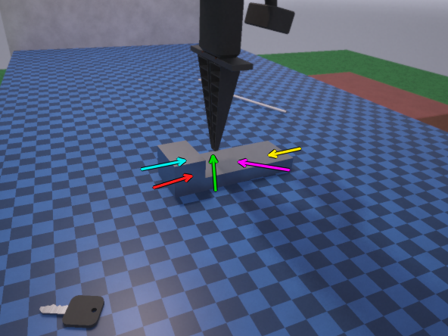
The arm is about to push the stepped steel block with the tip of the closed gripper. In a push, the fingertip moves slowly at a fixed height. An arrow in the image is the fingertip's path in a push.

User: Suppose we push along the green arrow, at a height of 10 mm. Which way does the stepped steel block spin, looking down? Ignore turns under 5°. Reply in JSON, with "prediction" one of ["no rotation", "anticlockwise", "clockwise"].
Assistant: {"prediction": "clockwise"}
